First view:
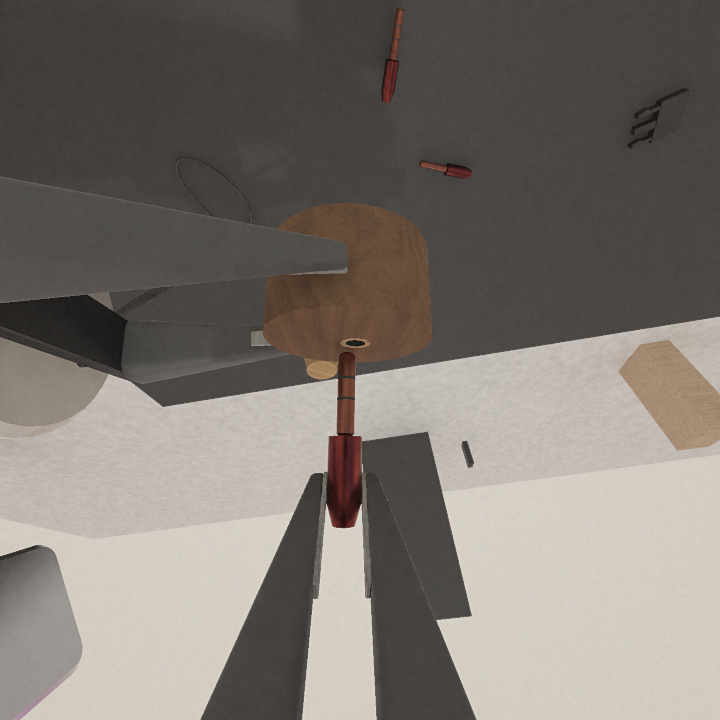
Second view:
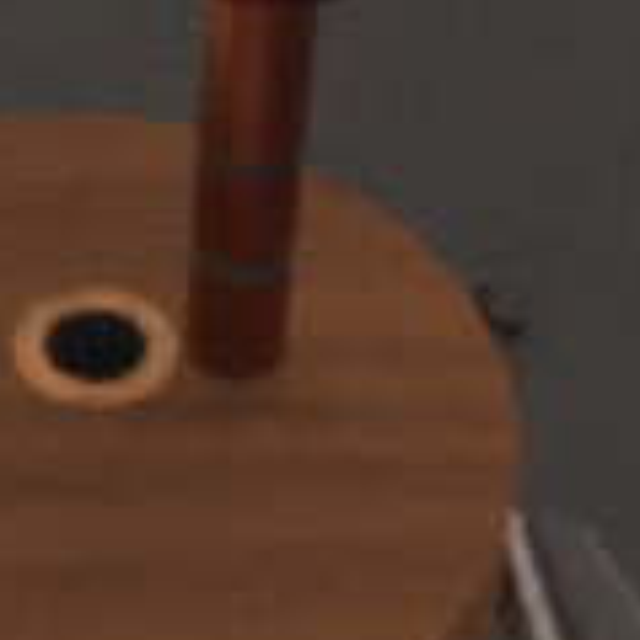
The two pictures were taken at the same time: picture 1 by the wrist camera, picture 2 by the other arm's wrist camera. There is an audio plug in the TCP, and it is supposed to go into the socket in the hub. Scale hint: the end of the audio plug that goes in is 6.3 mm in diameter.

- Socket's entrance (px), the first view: (355, 343)
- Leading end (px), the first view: (347, 353)
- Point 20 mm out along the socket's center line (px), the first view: (354, 400)
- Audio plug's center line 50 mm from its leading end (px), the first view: (344, 498)
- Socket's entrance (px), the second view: (95, 345)
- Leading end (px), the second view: (233, 356)
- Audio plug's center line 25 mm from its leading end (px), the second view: (259, 25)
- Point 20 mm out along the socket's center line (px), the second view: (101, 92)
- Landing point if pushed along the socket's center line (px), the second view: (232, 372)
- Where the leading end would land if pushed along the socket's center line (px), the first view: (347, 350)
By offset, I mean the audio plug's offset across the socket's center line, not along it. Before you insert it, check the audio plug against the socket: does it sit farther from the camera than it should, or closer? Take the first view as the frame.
Farther
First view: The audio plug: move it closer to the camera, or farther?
Closer
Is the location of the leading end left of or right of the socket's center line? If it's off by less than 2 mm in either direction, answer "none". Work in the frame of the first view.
Left
